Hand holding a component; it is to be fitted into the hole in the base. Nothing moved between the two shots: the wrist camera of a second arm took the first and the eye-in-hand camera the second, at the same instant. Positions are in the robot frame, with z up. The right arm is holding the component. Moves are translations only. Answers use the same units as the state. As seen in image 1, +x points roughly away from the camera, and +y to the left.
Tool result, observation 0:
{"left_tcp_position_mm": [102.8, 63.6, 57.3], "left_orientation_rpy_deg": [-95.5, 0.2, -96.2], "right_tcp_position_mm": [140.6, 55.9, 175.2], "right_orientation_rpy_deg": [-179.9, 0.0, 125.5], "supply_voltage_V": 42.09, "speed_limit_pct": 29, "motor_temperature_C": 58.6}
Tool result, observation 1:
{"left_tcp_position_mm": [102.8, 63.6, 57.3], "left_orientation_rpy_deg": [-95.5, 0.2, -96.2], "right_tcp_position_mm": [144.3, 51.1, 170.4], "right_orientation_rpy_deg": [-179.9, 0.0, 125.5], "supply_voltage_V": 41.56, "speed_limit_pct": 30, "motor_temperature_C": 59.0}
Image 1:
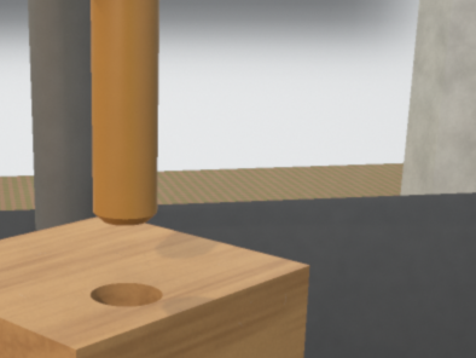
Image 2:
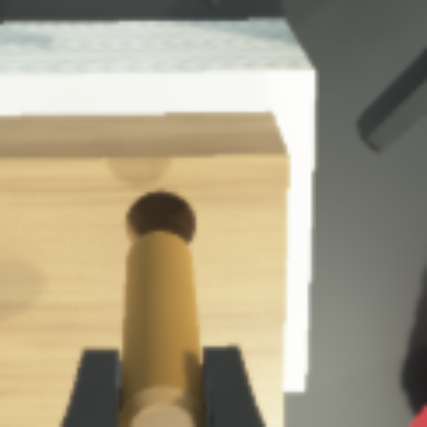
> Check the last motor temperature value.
59.0 C

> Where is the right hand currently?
[144.3, 51.1, 170.4]

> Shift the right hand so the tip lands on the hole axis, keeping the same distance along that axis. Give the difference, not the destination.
[-0.8, -0.1, 0.0]

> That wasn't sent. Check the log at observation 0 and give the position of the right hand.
[140.6, 55.9, 175.2]

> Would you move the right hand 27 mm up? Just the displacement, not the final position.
[0.0, 0.0, 27.0]
